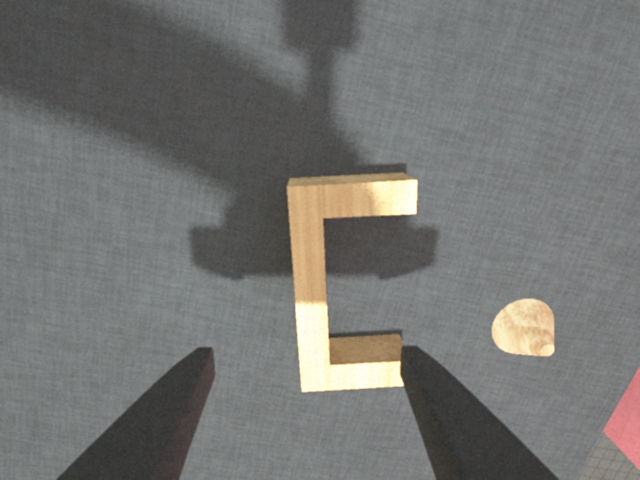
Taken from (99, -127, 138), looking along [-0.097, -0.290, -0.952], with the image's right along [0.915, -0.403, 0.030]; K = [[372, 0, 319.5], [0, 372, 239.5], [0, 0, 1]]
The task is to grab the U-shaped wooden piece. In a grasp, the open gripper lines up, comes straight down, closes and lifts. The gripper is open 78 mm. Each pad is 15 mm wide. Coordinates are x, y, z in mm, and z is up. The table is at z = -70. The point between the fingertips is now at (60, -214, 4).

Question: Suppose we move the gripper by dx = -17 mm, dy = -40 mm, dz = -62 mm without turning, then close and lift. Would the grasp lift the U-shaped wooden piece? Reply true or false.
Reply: false

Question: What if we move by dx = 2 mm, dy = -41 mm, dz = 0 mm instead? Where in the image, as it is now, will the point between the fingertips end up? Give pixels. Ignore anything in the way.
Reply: (349, 428)

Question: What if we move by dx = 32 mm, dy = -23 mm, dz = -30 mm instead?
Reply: (384, 337)

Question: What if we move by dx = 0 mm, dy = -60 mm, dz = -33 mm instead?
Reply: (353, 408)

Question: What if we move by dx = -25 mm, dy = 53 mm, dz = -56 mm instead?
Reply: (224, 234)

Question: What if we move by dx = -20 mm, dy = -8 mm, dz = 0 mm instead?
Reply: (274, 391)

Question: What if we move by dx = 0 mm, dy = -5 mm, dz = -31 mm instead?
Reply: (312, 330)
